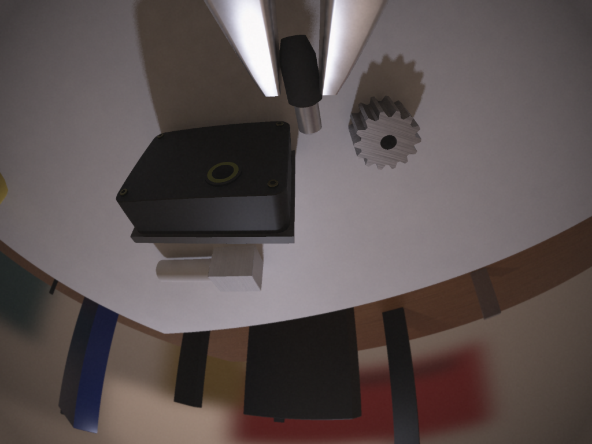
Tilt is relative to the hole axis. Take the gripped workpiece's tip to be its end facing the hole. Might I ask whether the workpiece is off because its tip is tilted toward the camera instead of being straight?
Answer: Yes
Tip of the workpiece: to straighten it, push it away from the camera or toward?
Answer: Away
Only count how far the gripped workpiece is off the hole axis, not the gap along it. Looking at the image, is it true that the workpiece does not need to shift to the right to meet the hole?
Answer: Yes
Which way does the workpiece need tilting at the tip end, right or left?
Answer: Left
